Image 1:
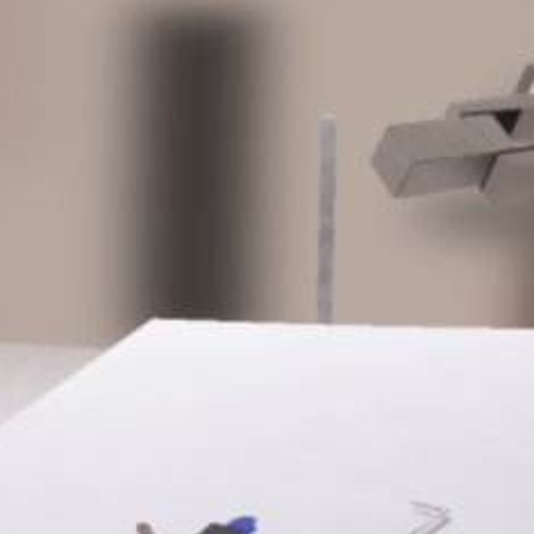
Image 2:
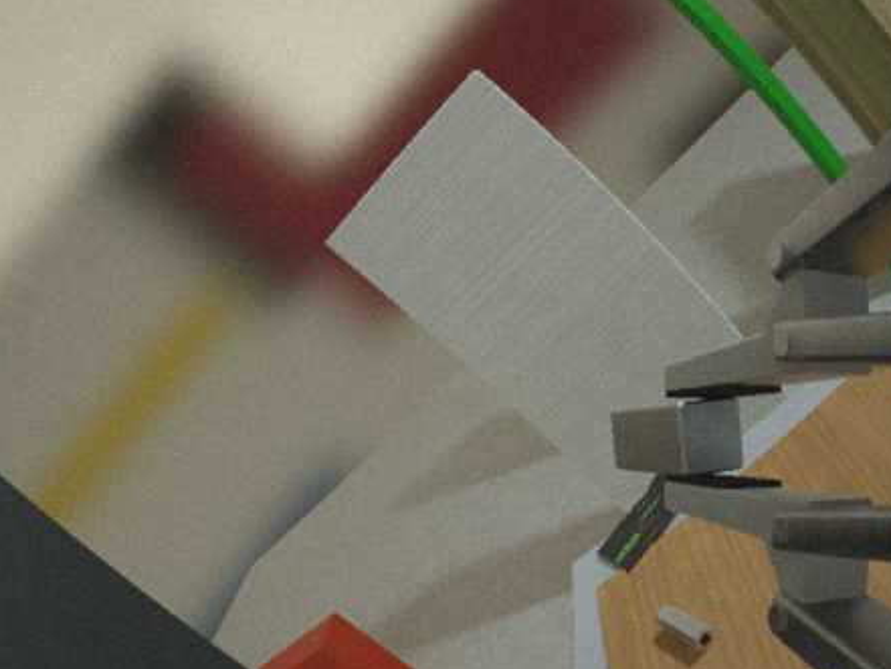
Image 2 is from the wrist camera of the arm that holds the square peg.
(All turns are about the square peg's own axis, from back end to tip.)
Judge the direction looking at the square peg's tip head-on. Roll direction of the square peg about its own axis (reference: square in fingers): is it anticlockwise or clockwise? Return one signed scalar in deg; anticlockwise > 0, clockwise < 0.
-6
